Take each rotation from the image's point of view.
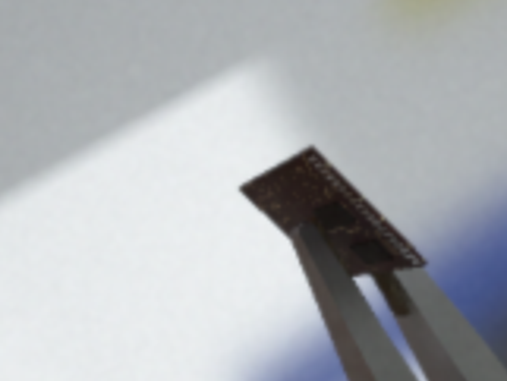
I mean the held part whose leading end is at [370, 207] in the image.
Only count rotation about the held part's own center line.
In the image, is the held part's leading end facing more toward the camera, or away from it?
toward
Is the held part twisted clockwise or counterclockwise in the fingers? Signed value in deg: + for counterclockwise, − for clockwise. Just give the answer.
+16.2
